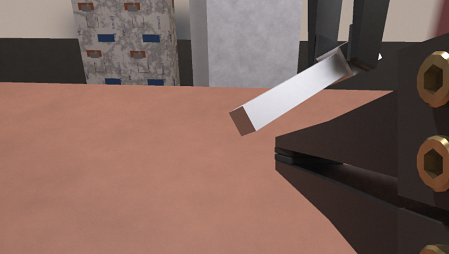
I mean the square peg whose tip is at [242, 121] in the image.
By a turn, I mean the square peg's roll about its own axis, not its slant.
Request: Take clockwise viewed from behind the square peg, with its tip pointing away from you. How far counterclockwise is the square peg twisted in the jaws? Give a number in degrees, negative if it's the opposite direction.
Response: -12
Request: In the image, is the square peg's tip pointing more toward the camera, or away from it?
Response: toward
